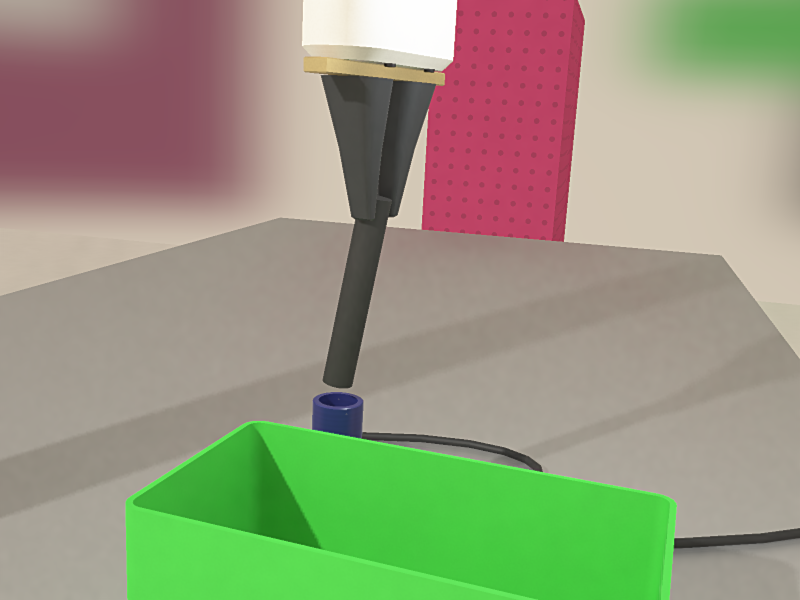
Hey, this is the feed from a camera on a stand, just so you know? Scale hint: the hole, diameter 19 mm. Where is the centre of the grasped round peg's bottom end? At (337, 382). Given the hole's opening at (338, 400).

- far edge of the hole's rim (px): (338, 393)
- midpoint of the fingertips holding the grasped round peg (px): (374, 218)
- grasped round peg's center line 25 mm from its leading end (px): (347, 333)
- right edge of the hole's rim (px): (357, 400)
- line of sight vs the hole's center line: 71°
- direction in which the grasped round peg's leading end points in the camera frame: [-0.21, 0.94, 0.25]
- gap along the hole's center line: 0.009 m
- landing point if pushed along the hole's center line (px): (336, 400)

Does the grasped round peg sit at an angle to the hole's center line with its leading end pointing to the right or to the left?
left

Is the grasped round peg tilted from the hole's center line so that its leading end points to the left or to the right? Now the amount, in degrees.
9° left

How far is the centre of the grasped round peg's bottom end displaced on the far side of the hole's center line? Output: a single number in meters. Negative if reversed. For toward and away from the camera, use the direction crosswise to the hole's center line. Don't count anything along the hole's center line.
-0.001

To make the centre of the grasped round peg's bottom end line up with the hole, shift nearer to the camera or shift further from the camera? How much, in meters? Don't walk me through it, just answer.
0.001 m further

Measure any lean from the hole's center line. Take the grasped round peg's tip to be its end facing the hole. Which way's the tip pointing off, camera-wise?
Away from the camera.
